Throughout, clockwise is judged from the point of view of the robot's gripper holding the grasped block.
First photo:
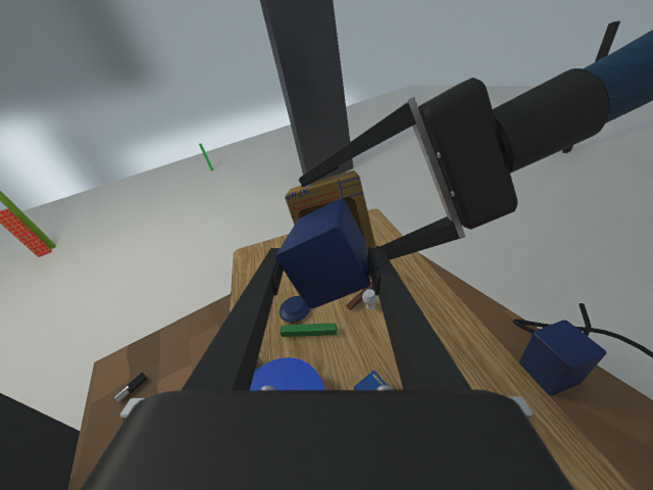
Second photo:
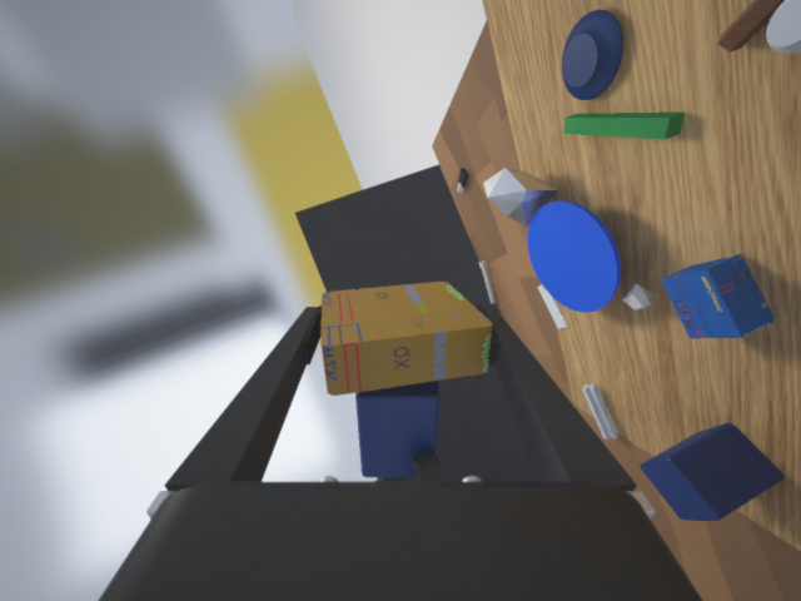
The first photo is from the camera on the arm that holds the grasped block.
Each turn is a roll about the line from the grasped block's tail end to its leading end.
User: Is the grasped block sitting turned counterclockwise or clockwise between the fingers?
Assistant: counterclockwise
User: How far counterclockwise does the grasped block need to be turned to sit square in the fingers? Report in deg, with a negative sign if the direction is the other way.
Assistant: -28
